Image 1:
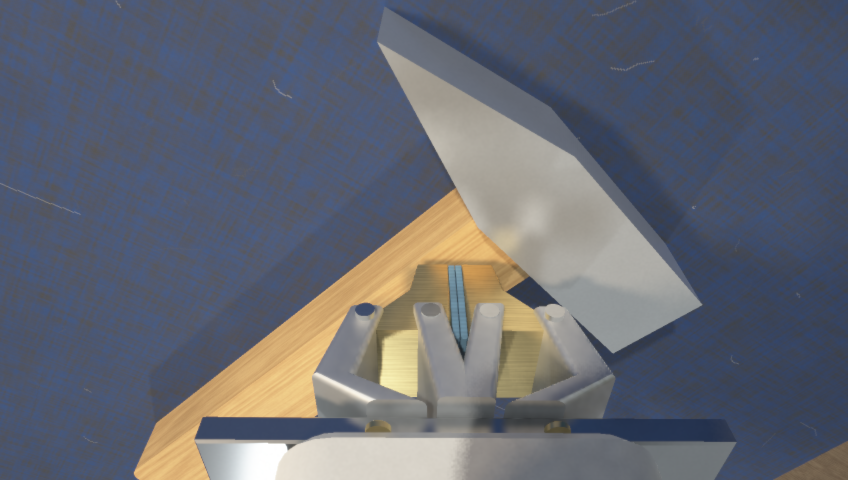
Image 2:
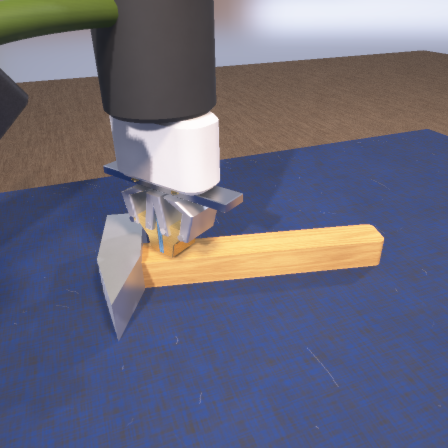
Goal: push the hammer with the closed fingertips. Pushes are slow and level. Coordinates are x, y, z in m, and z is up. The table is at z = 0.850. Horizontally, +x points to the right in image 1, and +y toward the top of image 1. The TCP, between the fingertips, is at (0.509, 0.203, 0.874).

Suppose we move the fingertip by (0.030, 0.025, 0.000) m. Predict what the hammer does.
It slides along with almost no turn.
